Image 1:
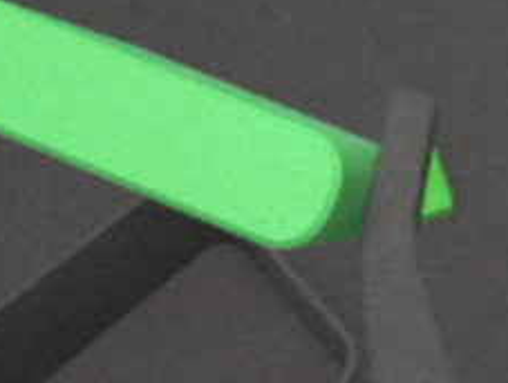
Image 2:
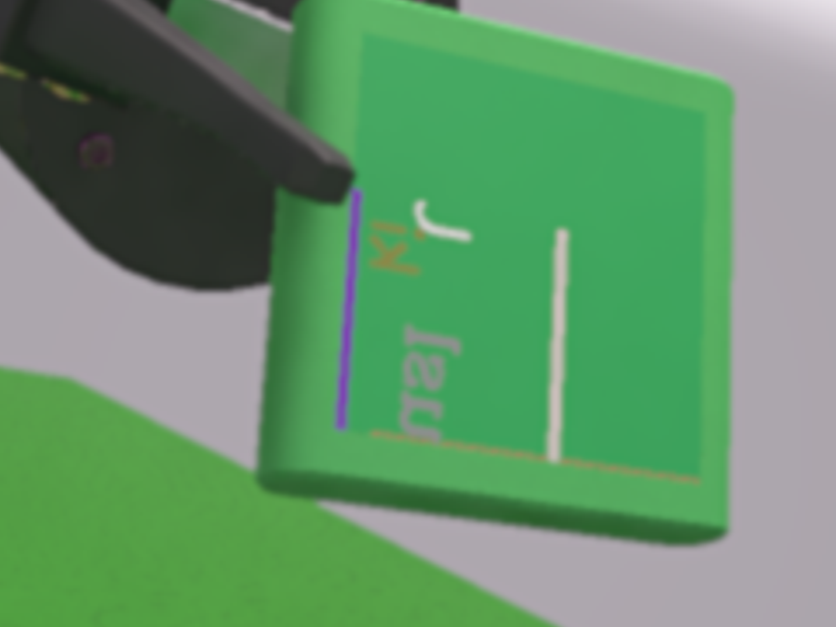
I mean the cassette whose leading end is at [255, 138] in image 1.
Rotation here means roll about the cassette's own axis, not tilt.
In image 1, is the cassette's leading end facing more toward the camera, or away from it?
away

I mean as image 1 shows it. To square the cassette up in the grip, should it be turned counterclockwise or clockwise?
counterclockwise

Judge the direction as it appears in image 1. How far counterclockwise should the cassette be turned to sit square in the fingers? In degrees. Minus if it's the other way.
19

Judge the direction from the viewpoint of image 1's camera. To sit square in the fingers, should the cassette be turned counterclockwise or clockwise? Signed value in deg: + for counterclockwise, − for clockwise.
19
